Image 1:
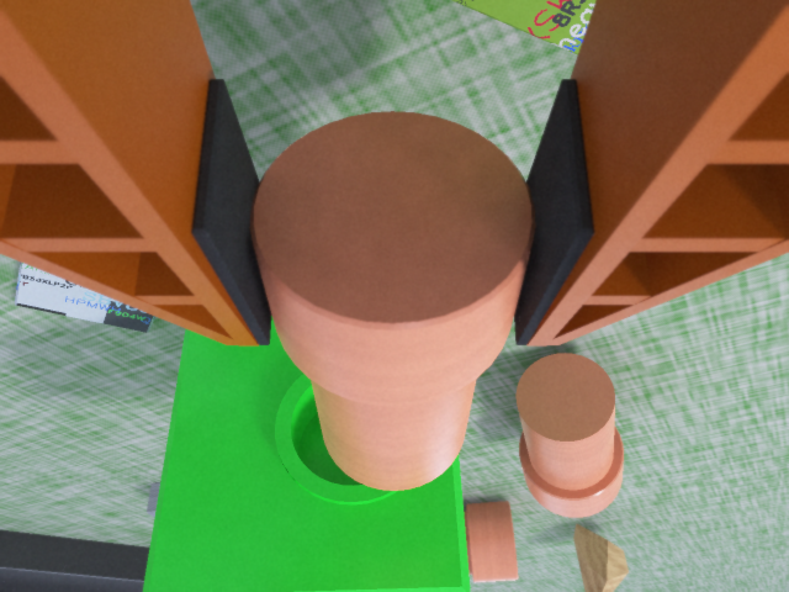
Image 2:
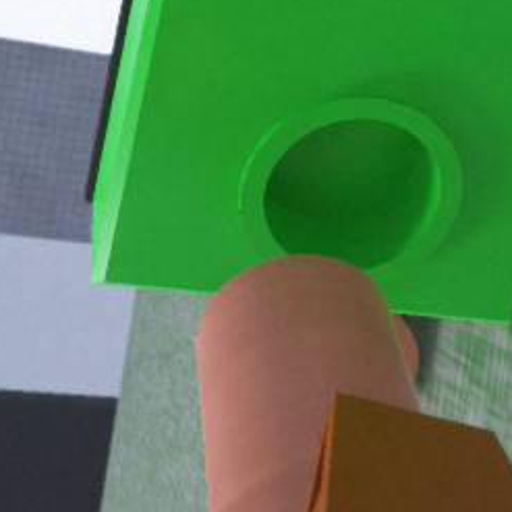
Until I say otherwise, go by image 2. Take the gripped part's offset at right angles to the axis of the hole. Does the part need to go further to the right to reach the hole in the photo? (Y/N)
Y
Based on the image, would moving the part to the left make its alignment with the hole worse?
Yes
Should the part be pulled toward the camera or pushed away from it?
pulled
